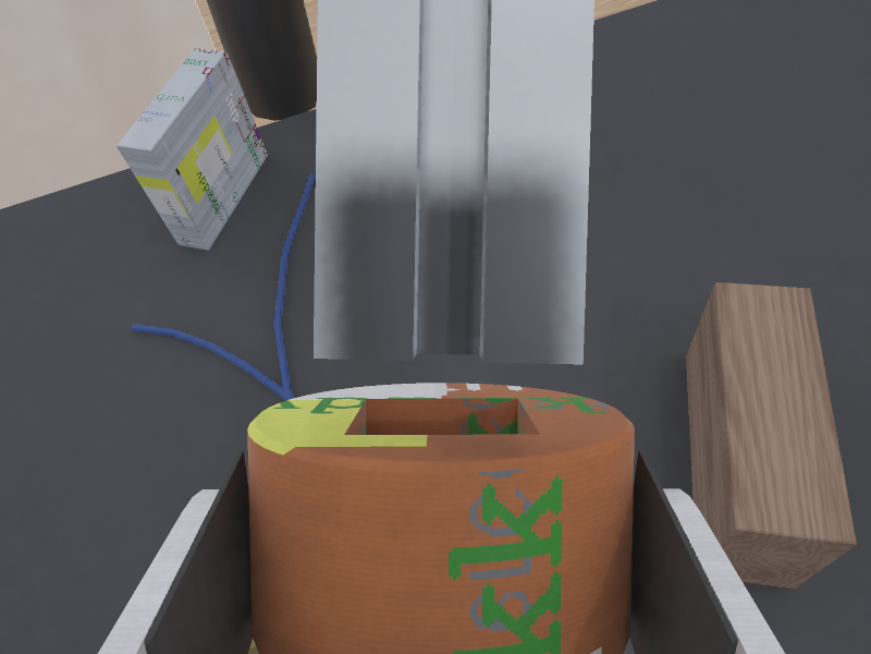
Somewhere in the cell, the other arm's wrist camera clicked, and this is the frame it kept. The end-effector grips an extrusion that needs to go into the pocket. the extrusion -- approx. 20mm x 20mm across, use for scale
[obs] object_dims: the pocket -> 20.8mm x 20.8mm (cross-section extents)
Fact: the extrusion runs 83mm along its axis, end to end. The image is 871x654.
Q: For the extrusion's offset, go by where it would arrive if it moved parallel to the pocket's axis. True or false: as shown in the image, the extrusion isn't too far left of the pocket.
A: True
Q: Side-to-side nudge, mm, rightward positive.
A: -1 mm
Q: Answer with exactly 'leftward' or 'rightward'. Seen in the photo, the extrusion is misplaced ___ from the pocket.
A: rightward
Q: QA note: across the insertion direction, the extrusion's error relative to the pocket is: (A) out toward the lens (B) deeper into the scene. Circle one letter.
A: A
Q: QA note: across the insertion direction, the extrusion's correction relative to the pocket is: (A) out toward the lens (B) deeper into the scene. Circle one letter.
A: B
